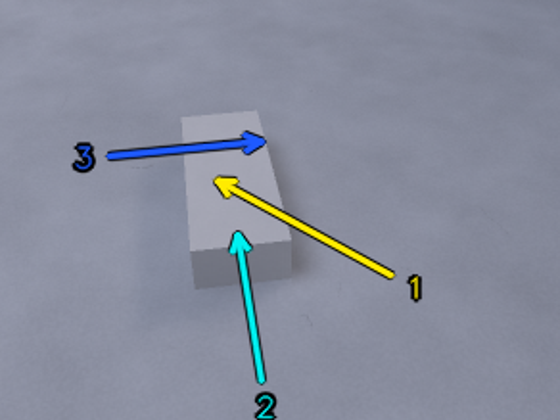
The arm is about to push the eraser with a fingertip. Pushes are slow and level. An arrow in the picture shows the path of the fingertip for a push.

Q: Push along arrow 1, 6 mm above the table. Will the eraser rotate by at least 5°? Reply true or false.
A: true
